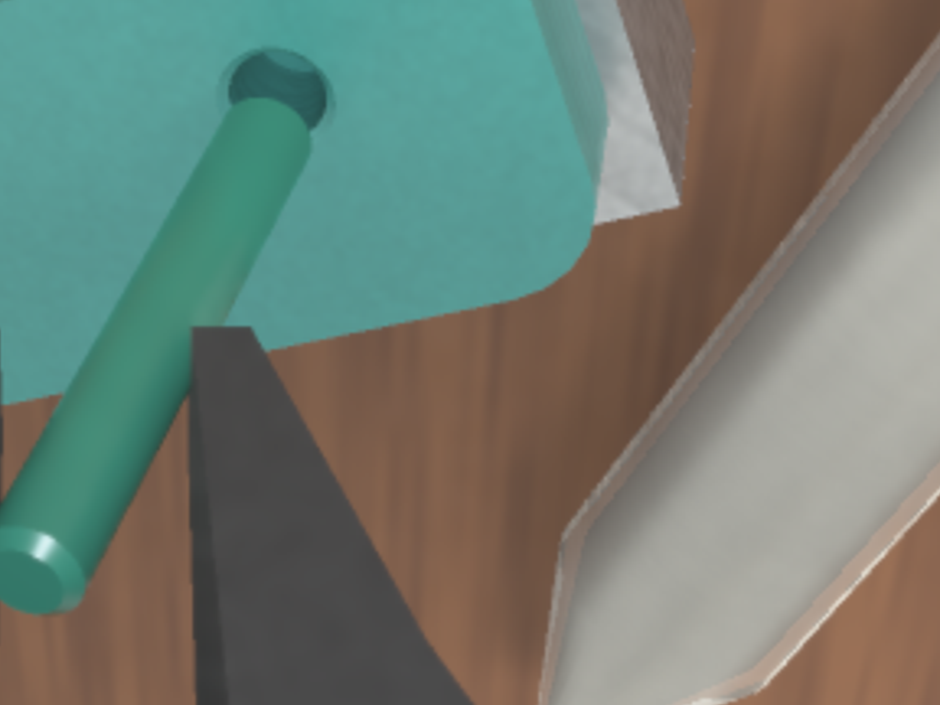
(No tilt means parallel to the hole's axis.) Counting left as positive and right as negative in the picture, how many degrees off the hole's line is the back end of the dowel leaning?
6°
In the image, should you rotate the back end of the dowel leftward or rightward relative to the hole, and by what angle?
Rightward, 6°
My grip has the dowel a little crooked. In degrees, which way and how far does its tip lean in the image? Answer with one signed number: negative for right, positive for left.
-6°
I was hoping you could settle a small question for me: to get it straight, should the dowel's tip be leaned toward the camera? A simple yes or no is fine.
No
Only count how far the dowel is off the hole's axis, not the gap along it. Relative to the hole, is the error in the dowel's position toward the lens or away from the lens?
Away from the lens
